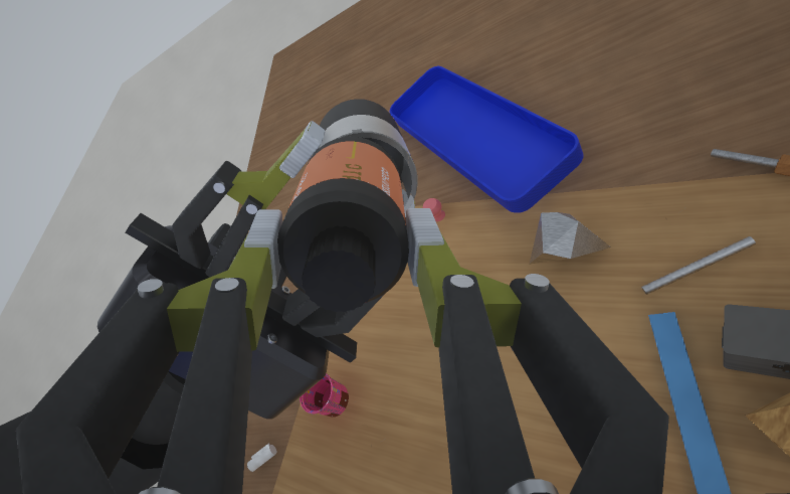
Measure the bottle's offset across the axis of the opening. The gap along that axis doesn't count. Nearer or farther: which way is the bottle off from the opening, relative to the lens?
Nearer
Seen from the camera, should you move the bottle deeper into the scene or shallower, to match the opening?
Deeper
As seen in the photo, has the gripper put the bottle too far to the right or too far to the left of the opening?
It has put it too far to the left.
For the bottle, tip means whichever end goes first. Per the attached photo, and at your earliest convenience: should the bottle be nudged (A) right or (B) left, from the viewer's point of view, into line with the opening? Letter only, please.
A
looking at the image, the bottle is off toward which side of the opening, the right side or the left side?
the left side
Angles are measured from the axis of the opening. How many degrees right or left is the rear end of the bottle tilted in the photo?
4° left.
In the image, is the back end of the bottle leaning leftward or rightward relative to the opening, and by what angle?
Leftward, 4°
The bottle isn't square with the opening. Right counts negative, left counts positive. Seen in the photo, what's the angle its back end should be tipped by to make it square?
-4°
